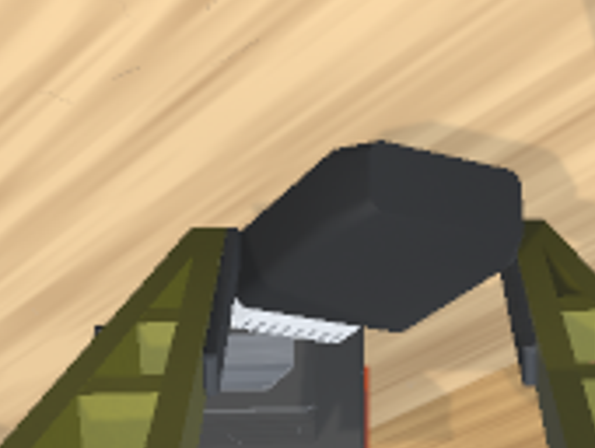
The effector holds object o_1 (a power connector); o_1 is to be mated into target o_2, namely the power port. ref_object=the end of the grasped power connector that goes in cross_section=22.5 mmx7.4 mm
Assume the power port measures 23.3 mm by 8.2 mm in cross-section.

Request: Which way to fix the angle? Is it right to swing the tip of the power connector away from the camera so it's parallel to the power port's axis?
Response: no
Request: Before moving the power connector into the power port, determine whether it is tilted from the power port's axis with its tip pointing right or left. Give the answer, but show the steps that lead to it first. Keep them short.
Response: Tip at [285, 310]
30 mm back along its center line: [386, 235]
If it were straight, that would be at [271, 212]
The difference has a component of 108.5 px right
At about 8.1 px/mm, that's 108.5 / 8.1 = 13.4 mm
Its back end leans asin(13.4 / 30) = 27° that way, so its tip points left
So: left
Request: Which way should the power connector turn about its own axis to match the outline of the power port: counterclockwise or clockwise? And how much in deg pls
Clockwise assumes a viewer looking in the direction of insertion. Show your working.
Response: Across its tip, its midline runs from [284, 336] to [285, 285]
Matched to the power port, that would run from [284, 336] to [285, 285]
So it's rolled about 0°
So: 0°
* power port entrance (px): [214, 362]
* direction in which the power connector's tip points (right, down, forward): [-0.48, 0.48, 0.73]
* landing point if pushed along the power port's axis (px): [292, 360]
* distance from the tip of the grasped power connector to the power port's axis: 11.6 mm
